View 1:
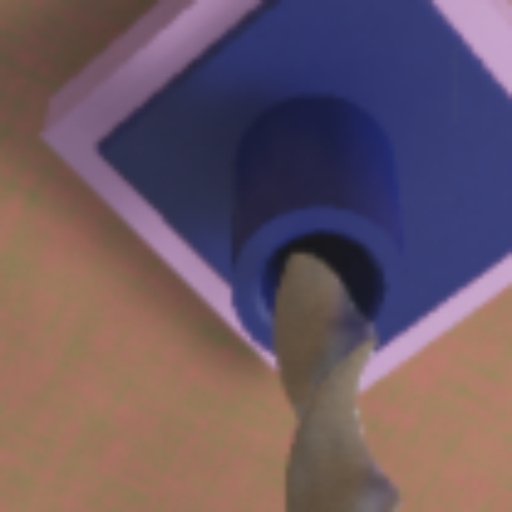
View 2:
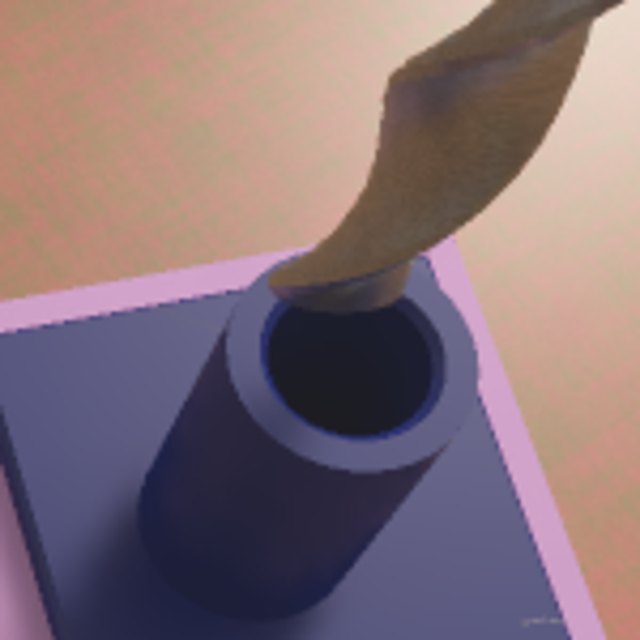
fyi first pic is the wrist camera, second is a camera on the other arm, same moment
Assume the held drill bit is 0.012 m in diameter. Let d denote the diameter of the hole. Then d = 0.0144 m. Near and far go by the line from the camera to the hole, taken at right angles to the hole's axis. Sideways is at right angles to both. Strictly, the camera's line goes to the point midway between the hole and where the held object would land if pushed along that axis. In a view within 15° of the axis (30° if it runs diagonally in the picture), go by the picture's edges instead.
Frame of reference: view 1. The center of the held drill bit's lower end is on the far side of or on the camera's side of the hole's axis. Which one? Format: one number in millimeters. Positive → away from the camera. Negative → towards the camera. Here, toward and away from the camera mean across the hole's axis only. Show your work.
View 1: leading end at (320, 291), hole at (319, 289)
View 2: leading end at (336, 284), hole at (352, 357)
Let g be the gap along the axis, d the offset away from view 1's camera, and s the offset to the right in view 1
s ≈ 0.1 mm
In view 1 it looks 0.3 mm out along the axis: 0.48 g + 0.88 d = 0.3
In view 2 it looks -4.3 mm across the axis (right is positive): 0.99 d - 0.15 s = -4.3
Solving: g = 8.6 mm, d = -4.3 mm
So: -4.3
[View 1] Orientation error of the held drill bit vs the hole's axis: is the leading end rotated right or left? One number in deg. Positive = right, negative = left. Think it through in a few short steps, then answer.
Leading end at (320, 291)
30 mm back along its center line: (336, 442)
If it were straight, that would be at (325, 428)
The difference has a component of 10.5 px right
At about 9.44 px/mm, that's 10.5 / 9.44 = 1.1 mm
Its back end leans asin(1.1 / 30) = 2° that way, so its leading end points left
So: -2
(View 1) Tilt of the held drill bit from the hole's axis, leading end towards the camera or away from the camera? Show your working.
If it were straight, the held drill bit would be seen about 29° from end-on
It's seen about 32° from end-on
Its back end leans 32 - 29 = 3° away from the camera, so its leading end points towards the camera
So: towards
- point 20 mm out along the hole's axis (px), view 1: (322, 373)
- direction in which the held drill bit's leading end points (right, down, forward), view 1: [-0.03, -0.70, 0.72]
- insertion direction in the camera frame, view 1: [0.01, -0.65, 0.76]
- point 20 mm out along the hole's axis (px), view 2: (434, 231)
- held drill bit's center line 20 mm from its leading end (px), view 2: (439, 145)
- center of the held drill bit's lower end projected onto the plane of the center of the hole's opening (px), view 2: (305, 336)
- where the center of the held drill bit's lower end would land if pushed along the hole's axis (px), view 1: (318, 256)
